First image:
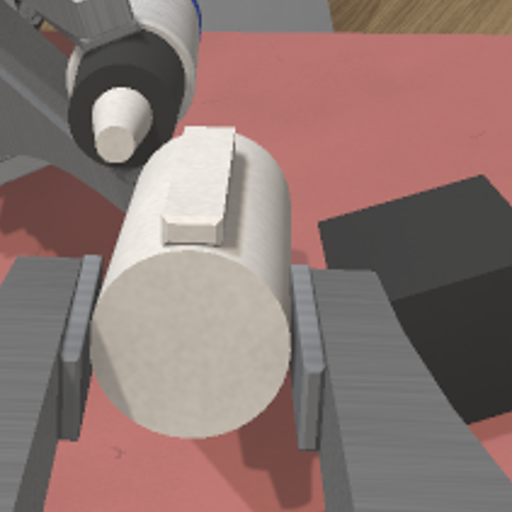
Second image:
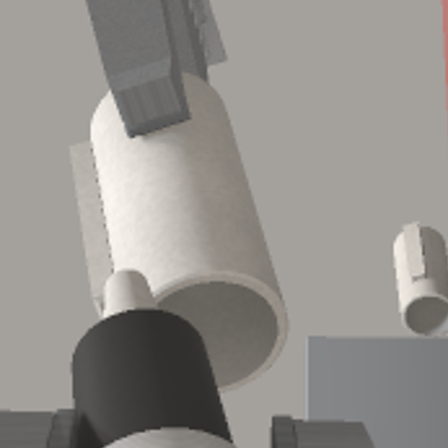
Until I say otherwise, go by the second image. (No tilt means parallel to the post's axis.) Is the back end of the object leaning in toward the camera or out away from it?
toward
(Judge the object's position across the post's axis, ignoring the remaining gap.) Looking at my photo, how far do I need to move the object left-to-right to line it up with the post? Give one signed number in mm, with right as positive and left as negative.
-6.6 mm
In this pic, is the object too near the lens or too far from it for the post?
Too far
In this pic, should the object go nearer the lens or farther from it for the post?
Nearer
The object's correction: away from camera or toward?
Toward the camera.
